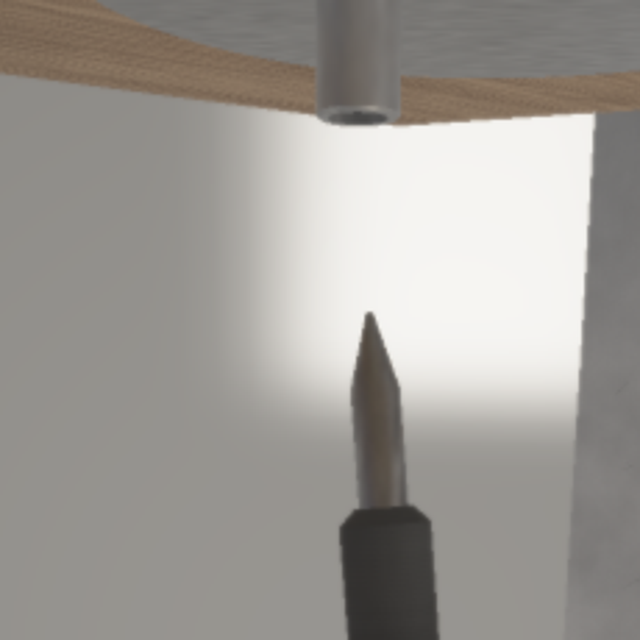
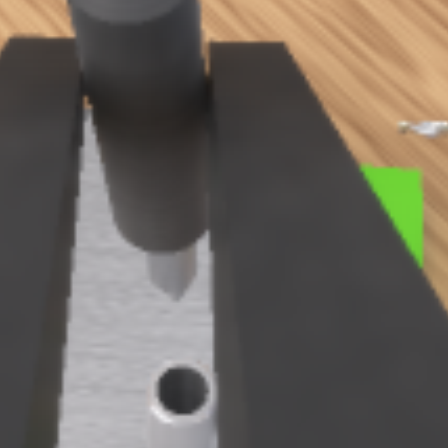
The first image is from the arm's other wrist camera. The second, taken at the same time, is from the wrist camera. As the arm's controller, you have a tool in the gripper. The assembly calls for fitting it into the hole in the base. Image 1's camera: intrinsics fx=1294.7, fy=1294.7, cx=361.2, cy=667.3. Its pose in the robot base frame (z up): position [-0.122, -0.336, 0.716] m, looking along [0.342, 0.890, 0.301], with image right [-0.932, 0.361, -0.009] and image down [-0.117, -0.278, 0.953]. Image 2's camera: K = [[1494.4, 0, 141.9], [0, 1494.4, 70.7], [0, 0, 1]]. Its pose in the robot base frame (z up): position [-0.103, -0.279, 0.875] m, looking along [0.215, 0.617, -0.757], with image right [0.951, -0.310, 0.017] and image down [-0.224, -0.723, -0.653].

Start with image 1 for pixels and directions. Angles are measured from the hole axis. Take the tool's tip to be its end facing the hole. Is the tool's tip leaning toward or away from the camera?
It's leaning away from the camera.
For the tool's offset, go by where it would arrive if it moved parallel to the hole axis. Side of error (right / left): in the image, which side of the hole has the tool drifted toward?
Right
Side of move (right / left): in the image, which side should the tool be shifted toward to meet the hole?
Left
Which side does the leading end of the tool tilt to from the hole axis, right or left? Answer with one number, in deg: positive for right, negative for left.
-5
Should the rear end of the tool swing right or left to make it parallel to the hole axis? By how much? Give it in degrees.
5° left
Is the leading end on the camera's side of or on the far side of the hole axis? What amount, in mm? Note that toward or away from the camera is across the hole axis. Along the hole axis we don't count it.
3.2 mm to the far side
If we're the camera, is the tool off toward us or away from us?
away from us
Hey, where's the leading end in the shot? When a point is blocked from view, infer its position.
(369, 311)
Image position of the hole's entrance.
(358, 118)
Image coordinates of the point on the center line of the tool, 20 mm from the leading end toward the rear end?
(382, 484)
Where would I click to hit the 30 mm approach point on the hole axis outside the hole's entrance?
(357, 394)
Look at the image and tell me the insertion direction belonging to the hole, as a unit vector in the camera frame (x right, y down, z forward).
[0.00, -0.98, -0.20]
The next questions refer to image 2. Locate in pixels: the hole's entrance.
(182, 390)
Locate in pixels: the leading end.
(177, 297)
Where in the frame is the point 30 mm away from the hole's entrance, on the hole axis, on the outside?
(190, 286)
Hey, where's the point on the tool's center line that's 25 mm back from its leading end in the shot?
(163, 204)
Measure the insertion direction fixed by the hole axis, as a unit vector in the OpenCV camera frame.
[-0.01, 0.57, 0.82]
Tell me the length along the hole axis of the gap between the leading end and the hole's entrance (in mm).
20.5
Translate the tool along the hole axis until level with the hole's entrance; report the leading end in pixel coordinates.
(172, 366)
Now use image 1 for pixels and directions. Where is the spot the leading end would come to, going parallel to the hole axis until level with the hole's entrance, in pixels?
(370, 125)
